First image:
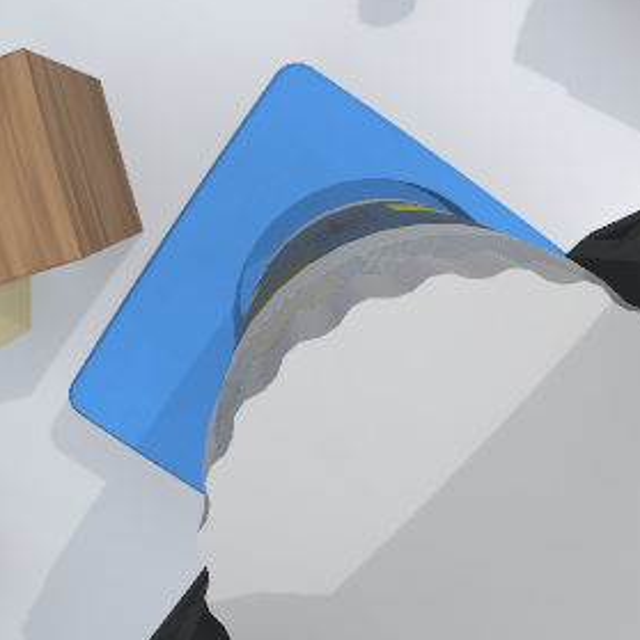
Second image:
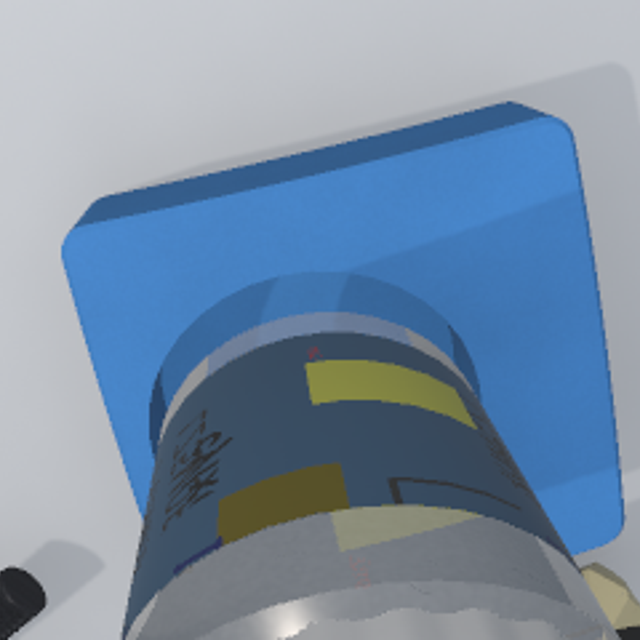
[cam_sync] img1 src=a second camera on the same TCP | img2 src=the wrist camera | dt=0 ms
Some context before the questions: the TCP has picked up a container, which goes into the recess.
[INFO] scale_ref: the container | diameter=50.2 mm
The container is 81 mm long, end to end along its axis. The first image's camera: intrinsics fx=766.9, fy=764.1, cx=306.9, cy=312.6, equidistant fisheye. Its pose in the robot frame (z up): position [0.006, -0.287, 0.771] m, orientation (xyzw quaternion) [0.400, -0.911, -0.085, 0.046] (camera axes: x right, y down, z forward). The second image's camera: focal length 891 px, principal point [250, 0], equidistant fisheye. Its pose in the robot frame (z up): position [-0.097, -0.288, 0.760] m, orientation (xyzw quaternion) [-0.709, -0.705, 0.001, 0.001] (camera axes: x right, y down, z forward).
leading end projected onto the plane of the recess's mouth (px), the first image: [376, 322]
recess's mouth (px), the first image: [374, 320]
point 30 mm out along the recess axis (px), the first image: [394, 357]
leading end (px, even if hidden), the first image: [383, 334]
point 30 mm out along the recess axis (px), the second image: [332, 522]
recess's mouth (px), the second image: [317, 427]
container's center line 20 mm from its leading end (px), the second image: [333, 522]
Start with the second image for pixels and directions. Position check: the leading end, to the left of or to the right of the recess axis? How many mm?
0.1 mm right
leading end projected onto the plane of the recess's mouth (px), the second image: [317, 423]
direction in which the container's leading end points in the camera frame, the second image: [-0.01, 0.00, 1.00]
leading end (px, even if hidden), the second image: [321, 454]
